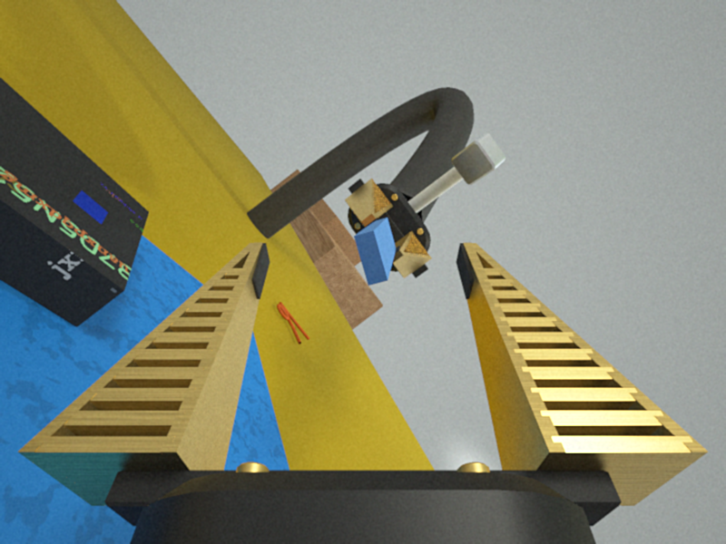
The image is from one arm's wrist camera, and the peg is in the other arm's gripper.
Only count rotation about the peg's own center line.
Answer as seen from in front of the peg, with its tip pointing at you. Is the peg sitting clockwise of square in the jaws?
Yes
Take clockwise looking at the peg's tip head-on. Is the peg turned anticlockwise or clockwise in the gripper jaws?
Clockwise
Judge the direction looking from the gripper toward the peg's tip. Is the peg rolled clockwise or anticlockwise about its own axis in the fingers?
Anticlockwise
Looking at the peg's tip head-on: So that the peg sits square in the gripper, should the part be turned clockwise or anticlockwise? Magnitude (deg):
Anticlockwise, 21°
